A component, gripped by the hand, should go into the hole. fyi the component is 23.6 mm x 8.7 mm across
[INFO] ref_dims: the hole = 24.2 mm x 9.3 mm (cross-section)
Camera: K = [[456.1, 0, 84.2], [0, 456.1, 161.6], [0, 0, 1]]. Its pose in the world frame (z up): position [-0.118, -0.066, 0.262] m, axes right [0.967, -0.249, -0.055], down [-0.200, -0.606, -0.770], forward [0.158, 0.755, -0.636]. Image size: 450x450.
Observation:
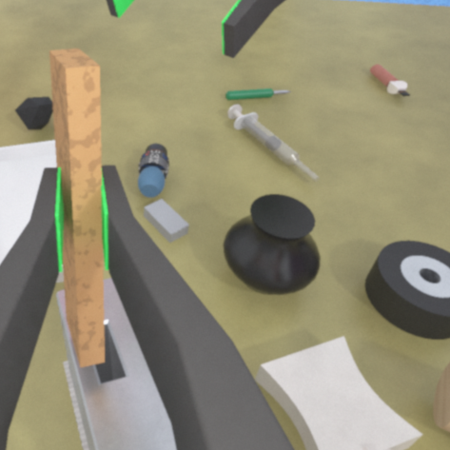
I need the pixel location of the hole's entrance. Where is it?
[103, 349]
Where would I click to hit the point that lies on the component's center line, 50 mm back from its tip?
[79, 223]
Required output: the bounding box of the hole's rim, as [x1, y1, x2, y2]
[84, 321, 126, 381]
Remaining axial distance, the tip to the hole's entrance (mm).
6.5 mm
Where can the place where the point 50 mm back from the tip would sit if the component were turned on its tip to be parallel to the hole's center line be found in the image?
[68, 232]
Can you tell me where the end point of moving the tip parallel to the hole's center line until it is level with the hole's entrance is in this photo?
[86, 350]
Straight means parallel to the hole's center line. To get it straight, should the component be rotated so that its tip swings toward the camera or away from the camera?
Away from the camera
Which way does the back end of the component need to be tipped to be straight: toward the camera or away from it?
The back end needs to be tipped toward the camera.
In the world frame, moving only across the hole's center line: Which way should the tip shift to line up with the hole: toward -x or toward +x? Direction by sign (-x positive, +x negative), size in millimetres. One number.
-6.5
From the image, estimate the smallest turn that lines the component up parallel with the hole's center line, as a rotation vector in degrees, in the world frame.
[4, -5, 1]
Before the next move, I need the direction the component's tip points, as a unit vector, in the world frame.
[-0.08, -0.24, -0.97]
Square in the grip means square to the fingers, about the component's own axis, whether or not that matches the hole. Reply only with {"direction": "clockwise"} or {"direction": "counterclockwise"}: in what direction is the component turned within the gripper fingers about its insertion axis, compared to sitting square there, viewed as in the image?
{"direction": "counterclockwise"}
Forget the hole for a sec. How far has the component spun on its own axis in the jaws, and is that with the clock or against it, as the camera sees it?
12 degrees against the clock
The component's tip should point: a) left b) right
b
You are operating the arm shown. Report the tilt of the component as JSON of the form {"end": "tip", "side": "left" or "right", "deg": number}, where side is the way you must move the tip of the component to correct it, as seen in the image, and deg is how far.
{"end": "tip", "side": "right", "deg": 4}
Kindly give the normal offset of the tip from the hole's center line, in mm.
6.7 mm
